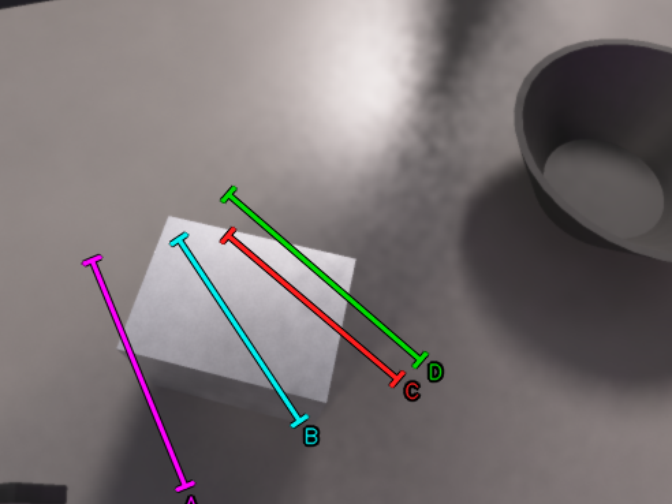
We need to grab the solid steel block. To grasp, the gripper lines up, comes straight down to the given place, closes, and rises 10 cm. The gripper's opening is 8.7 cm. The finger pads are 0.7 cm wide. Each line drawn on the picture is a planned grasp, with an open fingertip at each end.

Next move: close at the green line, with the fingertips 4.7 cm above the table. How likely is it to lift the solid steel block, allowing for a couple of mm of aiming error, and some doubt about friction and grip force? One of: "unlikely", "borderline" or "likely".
unlikely
